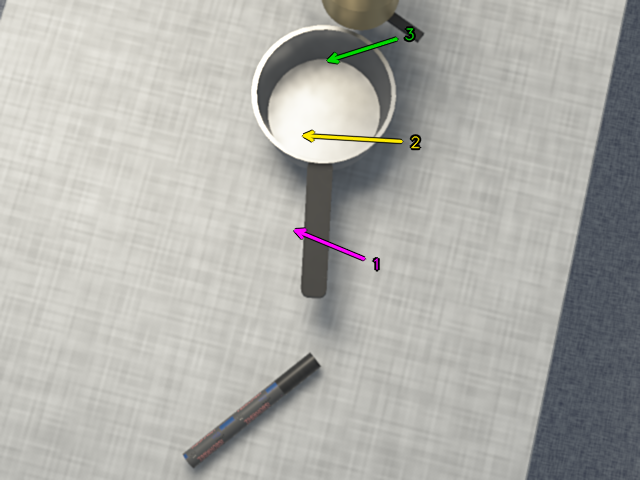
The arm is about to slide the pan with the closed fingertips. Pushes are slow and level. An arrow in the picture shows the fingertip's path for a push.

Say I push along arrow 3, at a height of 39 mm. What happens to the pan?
It slides, and turns counterclockwise by about 25° (seen from above).
